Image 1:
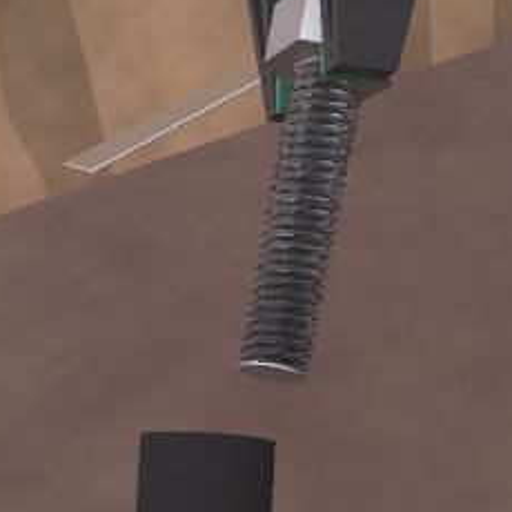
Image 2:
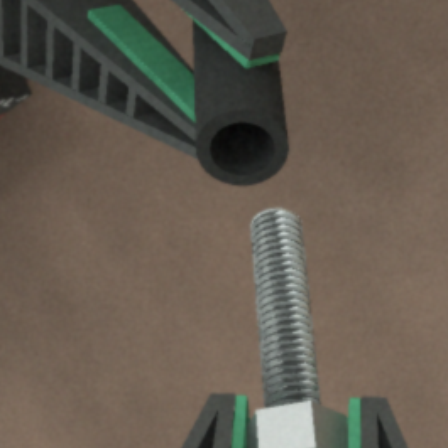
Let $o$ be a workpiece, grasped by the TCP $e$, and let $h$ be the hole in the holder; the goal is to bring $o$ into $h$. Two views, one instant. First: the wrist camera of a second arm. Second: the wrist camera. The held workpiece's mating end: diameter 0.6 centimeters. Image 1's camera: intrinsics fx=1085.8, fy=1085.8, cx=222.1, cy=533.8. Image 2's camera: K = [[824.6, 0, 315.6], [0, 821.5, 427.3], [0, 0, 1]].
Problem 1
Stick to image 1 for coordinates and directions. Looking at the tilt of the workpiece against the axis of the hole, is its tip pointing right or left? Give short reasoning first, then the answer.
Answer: Tip at (272, 375)
20 mm back along its center line: (317, 135)
If it were straight, that would be at (285, 128)
The difference has a component of 32.2 px right
At about 12.34 px/mm, that's 32.2 / 12.34 = 2.6 mm
Its tail end leans asin(2.6 / 20) = 7° that way, so its tip points left
Final answer: Left

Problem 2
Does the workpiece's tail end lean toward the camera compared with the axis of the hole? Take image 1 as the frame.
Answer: No

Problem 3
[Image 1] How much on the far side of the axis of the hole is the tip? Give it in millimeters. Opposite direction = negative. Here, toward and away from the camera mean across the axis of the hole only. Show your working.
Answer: Image 1: tip at (272, 375), hole at (207, 438)
Image 2: tip at (276, 223), hole at (242, 149)
Let g be the gap along the axis, d the offset away from image 1's camera, and s the offset to the right in image 1
s ≈ 4.7 mm
In image 1 it looks 5.4 mm out along the axis: 1.0 g - 0.09 d = 5.4
In image 2 it looks 3.2 mm across the axis (right is positive): 0.96 d - 0.26 s = 3.2
Solving: g = 5.8 mm, d = 4.6 mm
Final answer: 4.6

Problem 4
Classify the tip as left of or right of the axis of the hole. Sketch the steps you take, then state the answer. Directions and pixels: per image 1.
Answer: Tip at (272, 375), hole at (207, 438)
Gap along the axis ≈ 5.8 mm
Pushed straight in, it lands at (268, 447)
Its miss has a component of 60.5 px right
Scale that way ≈ 12.74 px/mm
Offset = 60.5 / 12.74 = 4.7 mm
Final answer: Right
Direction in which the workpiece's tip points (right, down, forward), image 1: [-0.19, 0.98, -0.04]
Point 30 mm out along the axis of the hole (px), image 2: (257, 365)
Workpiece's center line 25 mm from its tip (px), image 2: (294, 421)
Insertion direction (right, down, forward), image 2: [-0.09, -0.84, 0.53]
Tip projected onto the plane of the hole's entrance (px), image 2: (272, 188)

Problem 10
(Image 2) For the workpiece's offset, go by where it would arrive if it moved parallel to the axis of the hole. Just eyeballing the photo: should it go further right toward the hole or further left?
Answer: It should go further left.

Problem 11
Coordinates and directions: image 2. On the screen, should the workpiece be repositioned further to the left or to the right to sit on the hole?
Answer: It should be repositioned further to the left.

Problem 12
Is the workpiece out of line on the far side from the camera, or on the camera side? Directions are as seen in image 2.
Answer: On the far side from the camera, 5.9 mm.

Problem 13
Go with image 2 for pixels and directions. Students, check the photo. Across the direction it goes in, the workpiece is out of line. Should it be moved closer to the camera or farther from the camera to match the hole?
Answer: Closer
